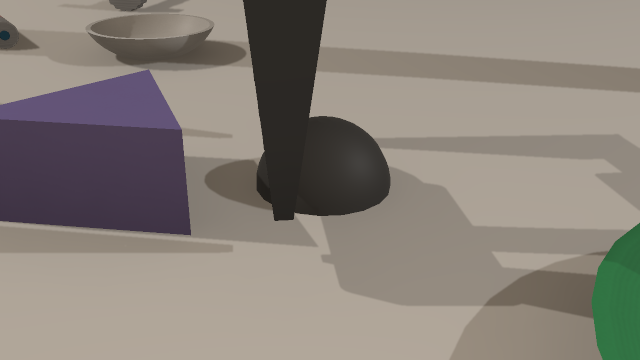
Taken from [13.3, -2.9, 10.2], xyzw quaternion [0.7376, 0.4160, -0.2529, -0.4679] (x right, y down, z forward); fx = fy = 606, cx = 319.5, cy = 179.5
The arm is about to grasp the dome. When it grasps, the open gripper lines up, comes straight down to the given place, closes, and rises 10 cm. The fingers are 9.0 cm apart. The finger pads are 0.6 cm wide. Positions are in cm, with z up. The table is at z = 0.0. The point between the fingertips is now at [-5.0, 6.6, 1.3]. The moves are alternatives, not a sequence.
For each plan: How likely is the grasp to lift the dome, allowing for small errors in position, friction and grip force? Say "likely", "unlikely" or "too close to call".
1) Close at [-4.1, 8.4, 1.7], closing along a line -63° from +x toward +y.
too close to call
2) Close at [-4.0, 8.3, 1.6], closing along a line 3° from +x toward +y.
unlikely
